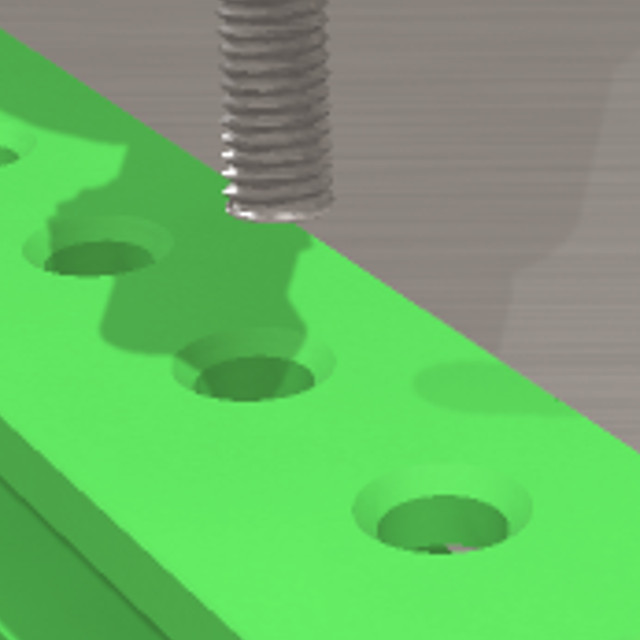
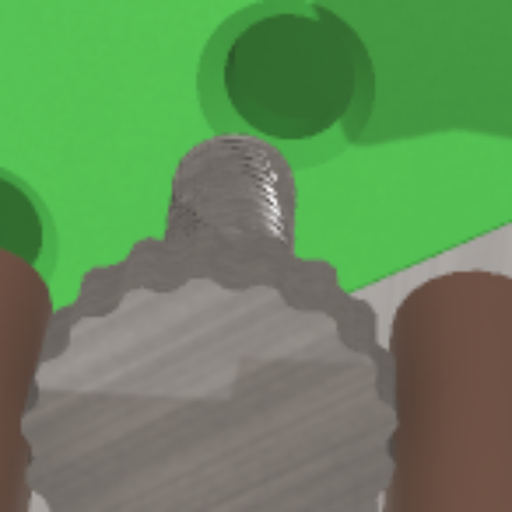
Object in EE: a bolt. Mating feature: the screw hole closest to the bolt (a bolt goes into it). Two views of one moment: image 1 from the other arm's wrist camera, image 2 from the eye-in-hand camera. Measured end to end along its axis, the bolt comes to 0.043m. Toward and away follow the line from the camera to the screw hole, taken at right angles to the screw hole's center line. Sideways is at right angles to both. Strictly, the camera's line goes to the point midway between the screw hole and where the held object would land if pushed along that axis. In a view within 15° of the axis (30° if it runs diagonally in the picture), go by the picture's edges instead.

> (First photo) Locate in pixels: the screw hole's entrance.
[253, 363]

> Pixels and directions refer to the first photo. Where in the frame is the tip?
[279, 209]

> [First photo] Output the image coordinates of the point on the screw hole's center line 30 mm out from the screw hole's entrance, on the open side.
[241, 54]

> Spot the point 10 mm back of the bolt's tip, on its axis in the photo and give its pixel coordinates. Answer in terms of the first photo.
[275, 99]

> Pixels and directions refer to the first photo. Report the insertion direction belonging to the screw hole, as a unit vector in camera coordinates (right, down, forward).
[0.00, 0.92, 0.39]

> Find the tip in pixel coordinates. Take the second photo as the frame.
[234, 189]

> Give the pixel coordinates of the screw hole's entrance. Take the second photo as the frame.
[285, 86]

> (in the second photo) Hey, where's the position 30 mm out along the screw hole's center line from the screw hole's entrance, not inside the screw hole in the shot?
[215, 228]

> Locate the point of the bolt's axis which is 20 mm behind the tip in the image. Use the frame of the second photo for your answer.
[223, 296]

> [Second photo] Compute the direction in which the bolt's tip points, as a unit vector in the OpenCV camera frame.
[0.13, -0.53, 0.84]

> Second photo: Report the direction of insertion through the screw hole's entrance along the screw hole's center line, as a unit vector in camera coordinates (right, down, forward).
[0.28, -0.53, 0.80]

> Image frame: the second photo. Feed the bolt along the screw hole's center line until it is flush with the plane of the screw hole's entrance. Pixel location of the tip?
[269, 118]

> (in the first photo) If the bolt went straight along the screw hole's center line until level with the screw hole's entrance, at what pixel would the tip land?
[285, 368]

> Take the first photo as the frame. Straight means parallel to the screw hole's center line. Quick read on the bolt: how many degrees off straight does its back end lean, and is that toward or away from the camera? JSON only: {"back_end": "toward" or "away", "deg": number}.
{"back_end": "away", "deg": 8}

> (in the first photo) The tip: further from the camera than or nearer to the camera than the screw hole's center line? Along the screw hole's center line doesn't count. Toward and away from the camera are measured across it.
nearer
